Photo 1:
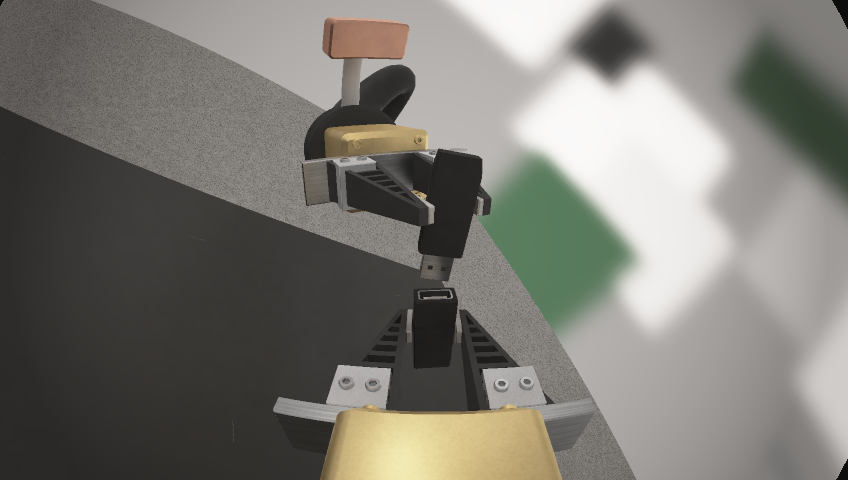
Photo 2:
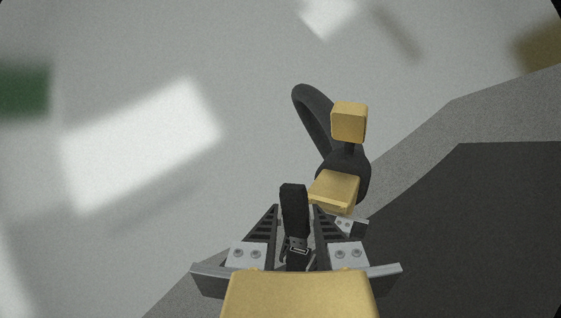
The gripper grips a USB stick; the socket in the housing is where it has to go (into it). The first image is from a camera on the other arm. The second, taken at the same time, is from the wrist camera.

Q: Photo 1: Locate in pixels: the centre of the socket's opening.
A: (435, 294)
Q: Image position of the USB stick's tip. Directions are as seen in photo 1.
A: (433, 277)
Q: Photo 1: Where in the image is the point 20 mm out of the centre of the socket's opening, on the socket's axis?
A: (437, 251)
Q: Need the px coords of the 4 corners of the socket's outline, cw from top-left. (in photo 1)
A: (419, 291), (449, 290), (451, 297), (420, 299)
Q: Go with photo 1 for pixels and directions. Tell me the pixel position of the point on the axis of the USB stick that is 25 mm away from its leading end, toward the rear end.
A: (446, 220)
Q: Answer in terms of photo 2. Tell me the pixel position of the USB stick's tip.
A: (299, 246)
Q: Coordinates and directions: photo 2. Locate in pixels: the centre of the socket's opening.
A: (299, 249)
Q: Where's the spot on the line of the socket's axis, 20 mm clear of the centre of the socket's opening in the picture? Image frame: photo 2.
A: (300, 231)
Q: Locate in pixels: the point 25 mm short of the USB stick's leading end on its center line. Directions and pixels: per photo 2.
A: (296, 219)
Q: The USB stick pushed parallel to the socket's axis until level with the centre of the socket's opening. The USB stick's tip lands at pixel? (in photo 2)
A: (298, 252)
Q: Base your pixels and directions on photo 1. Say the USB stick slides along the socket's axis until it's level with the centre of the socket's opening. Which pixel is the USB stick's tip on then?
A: (432, 290)
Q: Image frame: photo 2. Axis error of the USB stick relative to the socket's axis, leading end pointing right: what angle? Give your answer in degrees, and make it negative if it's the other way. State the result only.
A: 7.6
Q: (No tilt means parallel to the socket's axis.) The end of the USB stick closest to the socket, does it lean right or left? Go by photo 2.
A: It leans right.
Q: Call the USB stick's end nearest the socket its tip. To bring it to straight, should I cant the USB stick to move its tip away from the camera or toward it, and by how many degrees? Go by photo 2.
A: Tip away from the camera, 3.3°
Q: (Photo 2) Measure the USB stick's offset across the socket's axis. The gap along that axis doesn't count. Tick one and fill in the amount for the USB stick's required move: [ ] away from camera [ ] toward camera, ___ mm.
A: Away from camera, 2.7 mm
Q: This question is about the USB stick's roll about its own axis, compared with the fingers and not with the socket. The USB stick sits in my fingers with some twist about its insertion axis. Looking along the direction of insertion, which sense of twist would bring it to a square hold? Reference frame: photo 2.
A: Counterclockwise
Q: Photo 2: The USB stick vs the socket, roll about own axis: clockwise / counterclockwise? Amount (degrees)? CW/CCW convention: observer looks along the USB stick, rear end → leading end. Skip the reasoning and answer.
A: 2.7 deg clockwise
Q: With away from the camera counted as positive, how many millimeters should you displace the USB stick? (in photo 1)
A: -2.6 mm
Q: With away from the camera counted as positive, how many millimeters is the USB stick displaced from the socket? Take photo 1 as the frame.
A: 2.6 mm
